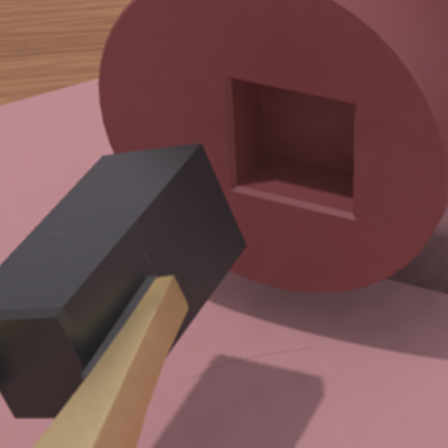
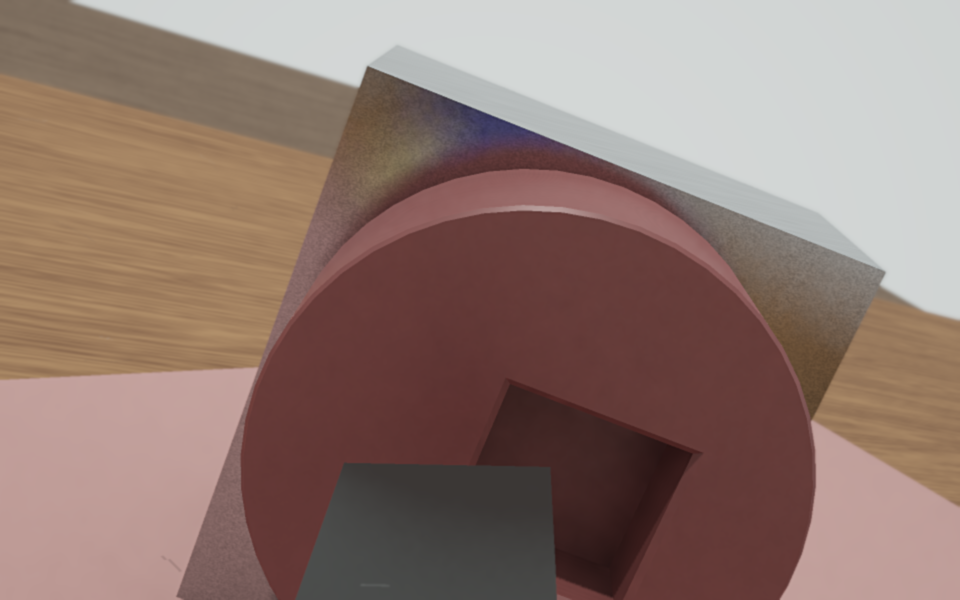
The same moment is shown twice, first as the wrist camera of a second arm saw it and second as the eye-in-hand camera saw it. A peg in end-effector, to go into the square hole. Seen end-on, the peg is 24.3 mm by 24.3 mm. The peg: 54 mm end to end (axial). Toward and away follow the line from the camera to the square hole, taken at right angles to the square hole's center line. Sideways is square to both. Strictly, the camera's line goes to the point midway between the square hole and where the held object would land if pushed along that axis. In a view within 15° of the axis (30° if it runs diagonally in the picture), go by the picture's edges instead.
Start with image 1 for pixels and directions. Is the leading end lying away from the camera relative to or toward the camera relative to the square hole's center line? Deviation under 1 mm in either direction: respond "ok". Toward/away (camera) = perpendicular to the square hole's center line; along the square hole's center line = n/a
away
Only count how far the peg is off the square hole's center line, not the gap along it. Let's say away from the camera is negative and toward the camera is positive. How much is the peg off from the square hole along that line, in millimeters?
-9.6 mm
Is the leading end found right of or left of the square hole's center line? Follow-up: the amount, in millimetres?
left, 12.3 mm
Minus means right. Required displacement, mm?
-12.3 mm
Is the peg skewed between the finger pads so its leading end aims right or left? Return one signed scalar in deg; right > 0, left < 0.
4
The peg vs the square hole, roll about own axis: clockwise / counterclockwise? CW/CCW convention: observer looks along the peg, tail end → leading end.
counterclockwise
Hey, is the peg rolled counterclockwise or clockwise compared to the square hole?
counterclockwise
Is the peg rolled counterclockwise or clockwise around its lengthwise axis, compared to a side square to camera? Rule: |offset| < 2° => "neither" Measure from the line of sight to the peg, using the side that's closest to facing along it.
clockwise
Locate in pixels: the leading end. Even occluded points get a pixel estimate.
[177, 197]
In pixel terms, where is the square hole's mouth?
[291, 149]
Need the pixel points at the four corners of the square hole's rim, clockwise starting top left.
[229, 80], [352, 107], [351, 215], [235, 188]
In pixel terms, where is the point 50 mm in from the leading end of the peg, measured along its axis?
[47, 354]
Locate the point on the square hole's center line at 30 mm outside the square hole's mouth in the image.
[230, 230]
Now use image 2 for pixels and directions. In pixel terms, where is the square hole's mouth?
[564, 506]
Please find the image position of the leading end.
[447, 553]
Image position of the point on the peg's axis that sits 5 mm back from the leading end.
[444, 573]
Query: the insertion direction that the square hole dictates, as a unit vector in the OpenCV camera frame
[0.03, -0.27, 0.96]
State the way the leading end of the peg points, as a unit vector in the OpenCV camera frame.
[0.03, -0.27, 0.96]
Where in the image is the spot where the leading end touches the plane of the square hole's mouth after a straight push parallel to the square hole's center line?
[457, 476]
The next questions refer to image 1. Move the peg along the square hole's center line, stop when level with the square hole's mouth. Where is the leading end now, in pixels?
[224, 139]
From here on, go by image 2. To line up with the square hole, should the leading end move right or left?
right
